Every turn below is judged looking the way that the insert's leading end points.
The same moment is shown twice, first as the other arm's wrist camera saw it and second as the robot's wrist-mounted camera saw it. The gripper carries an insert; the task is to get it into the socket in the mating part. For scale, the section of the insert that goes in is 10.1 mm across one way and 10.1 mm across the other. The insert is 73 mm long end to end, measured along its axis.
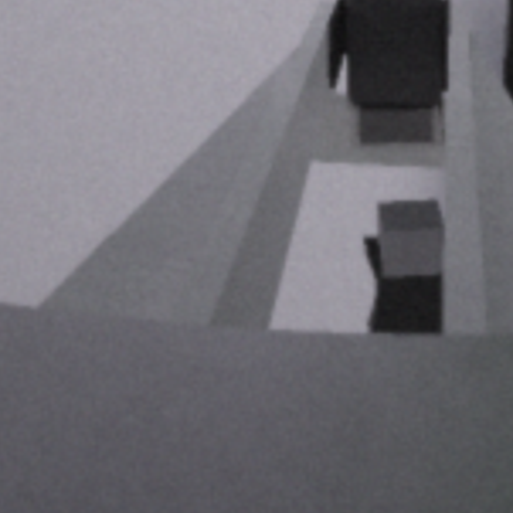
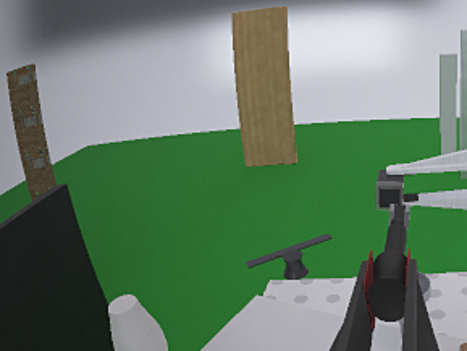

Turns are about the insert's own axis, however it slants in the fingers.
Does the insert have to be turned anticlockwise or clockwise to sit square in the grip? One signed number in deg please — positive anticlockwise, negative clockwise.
7.3
